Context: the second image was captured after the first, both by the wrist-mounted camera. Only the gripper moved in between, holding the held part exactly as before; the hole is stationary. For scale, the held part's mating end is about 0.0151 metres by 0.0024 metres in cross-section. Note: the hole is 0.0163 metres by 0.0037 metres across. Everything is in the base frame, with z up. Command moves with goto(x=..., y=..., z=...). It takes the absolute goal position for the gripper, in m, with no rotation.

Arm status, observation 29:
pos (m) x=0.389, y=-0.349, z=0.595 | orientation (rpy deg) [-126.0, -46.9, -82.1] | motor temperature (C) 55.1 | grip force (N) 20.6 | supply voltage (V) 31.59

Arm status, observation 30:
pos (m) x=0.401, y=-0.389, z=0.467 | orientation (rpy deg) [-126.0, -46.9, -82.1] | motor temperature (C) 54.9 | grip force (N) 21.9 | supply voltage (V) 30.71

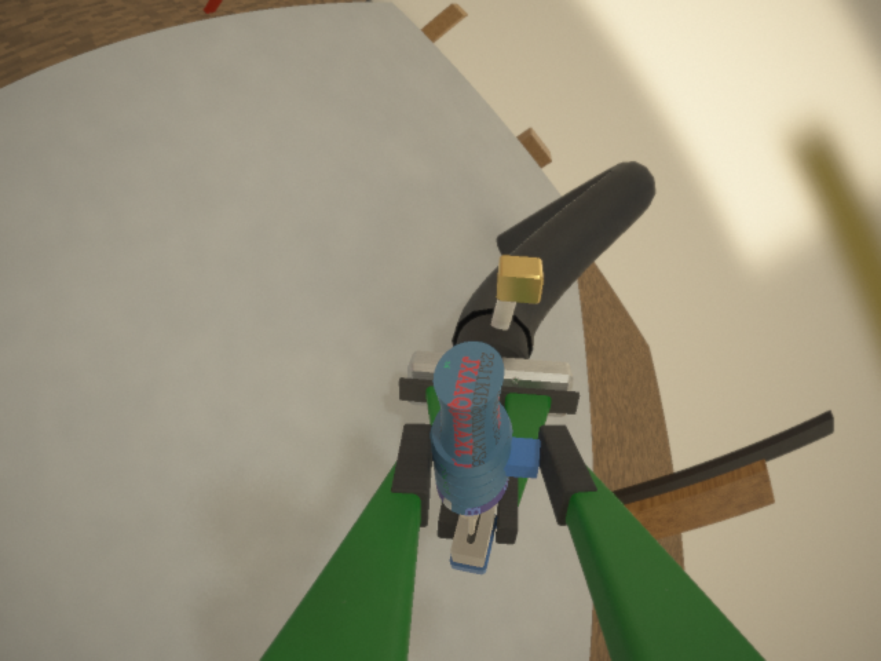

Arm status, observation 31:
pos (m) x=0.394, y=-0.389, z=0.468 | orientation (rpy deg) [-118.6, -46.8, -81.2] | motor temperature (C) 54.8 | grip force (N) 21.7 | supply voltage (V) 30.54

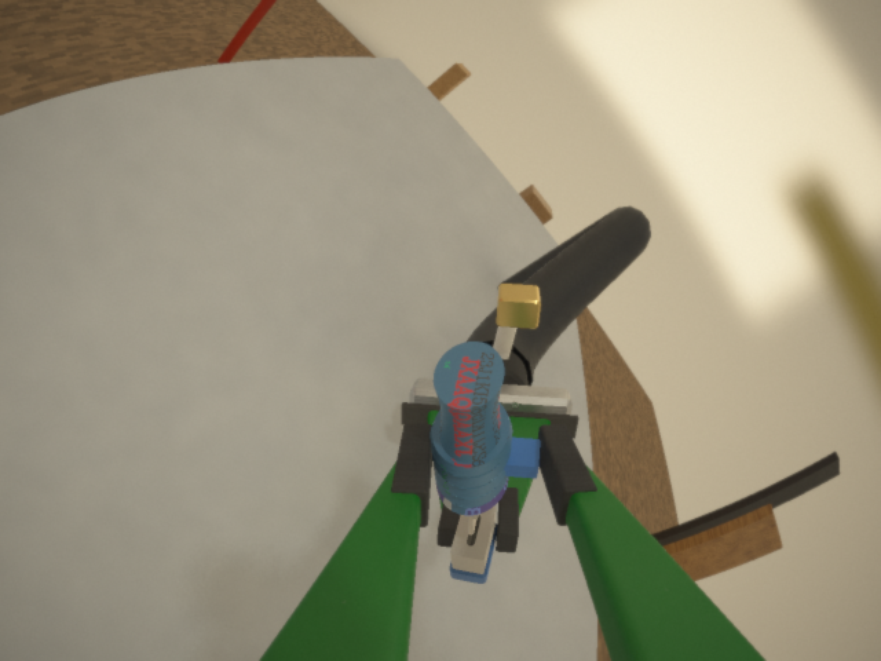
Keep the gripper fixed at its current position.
goto(x=0.394, y=-0.389, z=0.468)
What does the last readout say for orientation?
[-118.6, -46.8, -81.2]
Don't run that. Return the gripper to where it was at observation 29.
goto(x=0.389, y=-0.349, z=0.595)
